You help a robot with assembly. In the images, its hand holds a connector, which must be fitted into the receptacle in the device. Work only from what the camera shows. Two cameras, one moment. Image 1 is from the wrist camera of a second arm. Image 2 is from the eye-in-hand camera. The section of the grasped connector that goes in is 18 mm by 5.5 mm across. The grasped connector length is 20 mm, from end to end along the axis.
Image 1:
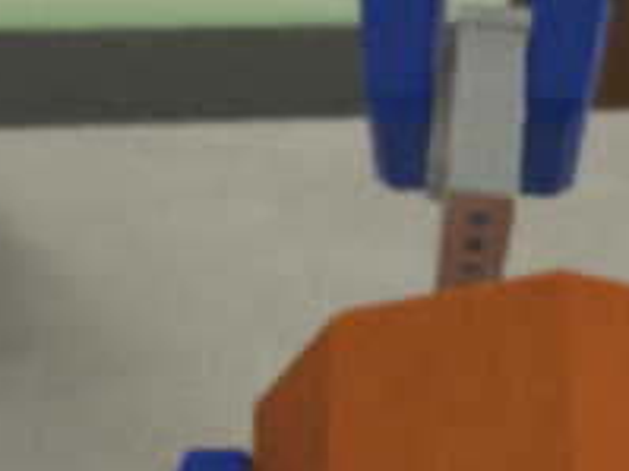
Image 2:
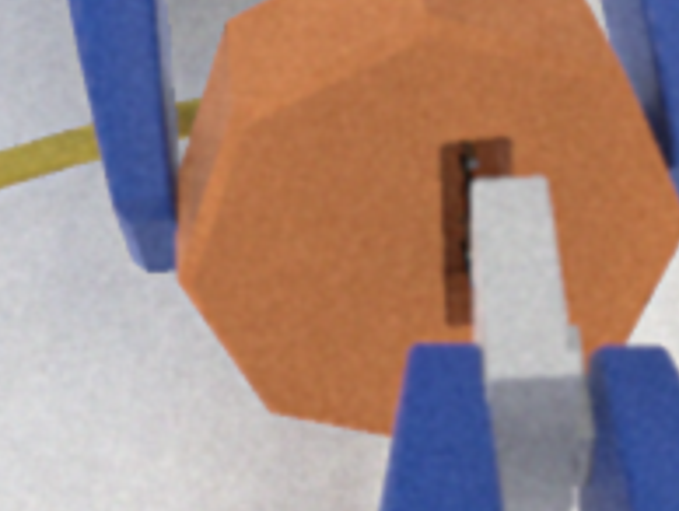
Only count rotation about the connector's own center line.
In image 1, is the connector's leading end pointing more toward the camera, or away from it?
toward
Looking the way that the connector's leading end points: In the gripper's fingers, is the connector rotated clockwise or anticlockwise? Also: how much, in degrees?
anticlockwise, 4.7°
